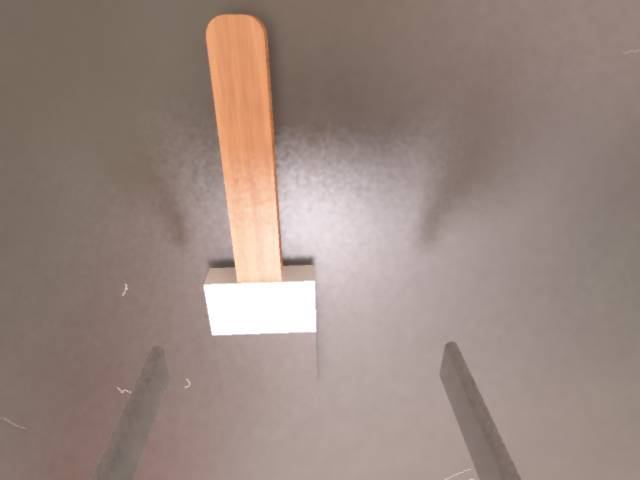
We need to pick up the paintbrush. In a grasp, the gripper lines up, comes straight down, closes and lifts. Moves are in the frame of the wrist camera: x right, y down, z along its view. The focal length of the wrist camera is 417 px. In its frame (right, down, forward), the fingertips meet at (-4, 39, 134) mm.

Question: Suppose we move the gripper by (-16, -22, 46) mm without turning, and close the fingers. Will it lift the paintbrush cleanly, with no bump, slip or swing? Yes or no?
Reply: Yes
